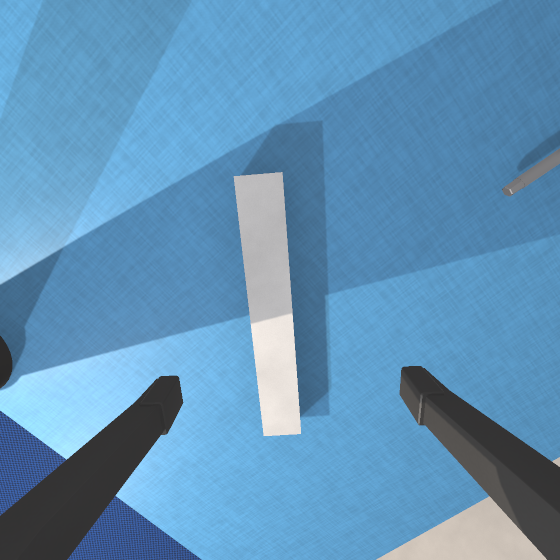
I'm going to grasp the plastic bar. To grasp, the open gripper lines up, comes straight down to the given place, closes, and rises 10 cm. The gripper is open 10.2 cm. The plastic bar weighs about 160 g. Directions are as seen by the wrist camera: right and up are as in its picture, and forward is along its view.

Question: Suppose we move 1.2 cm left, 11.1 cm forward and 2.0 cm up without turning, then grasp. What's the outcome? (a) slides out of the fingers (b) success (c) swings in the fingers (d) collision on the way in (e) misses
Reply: b

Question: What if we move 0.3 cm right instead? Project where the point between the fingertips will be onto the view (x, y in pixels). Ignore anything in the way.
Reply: (295, 385)

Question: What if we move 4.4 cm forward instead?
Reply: (287, 358)

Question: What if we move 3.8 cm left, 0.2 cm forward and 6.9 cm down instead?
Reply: (210, 528)

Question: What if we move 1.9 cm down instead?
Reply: (289, 426)
